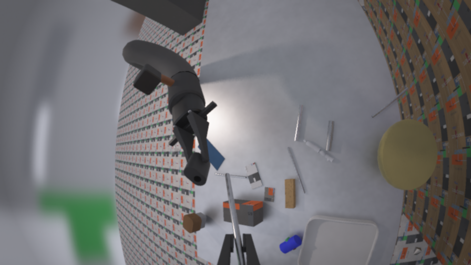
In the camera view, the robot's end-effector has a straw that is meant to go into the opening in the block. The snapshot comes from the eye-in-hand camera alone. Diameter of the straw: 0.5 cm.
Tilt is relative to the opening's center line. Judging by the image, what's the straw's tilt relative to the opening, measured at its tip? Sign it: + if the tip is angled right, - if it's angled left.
-9°
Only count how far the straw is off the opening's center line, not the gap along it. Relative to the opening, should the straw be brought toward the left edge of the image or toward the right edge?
It should be brought toward the left edge.
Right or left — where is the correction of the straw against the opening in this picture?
Left
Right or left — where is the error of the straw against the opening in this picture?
Right
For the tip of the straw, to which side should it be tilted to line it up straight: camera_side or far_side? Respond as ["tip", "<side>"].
["tip", "far_side"]
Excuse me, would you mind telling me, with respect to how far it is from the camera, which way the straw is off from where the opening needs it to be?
Too near the camera
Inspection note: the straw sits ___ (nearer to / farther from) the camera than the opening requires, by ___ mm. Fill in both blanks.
Nearer to, 15 mm
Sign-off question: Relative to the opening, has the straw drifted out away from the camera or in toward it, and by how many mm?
In toward the camera, 15 mm
